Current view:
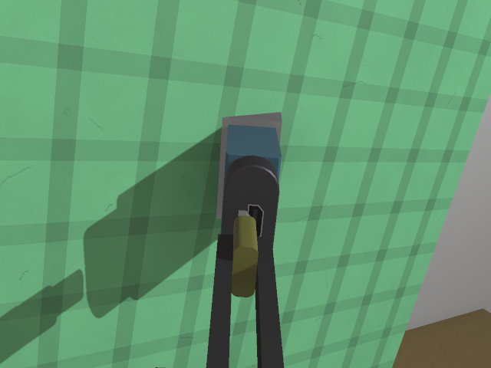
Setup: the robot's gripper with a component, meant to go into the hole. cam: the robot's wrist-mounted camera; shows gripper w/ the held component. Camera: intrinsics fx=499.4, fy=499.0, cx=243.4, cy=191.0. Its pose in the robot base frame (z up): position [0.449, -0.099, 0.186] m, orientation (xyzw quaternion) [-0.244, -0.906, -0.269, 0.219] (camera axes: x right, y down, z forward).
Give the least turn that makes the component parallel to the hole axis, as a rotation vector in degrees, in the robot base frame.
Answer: [-2, 1, 1]
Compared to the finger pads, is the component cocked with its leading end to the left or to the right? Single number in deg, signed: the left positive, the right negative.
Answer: 0
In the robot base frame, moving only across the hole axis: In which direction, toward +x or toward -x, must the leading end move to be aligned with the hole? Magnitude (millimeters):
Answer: -x, 3 mm
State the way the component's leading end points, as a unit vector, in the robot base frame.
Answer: [-0.44, 0.28, -0.85]
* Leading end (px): [243, 227]
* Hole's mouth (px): [254, 223]
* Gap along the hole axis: 3 mm
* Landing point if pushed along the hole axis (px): [243, 223]
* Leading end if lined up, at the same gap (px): [254, 227]
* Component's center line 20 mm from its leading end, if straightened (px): [243, 255]
